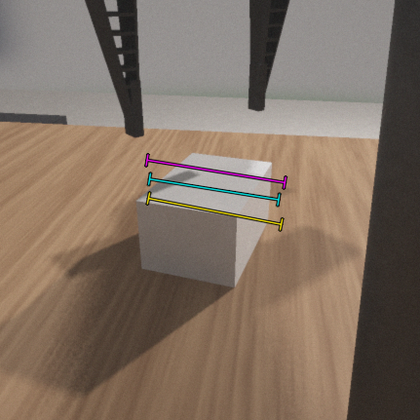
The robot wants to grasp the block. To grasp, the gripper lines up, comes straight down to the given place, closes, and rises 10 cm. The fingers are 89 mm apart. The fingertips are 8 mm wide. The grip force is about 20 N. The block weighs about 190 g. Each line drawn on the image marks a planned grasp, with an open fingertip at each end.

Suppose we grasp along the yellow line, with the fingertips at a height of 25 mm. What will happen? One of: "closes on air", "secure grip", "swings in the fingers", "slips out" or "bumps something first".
secure grip
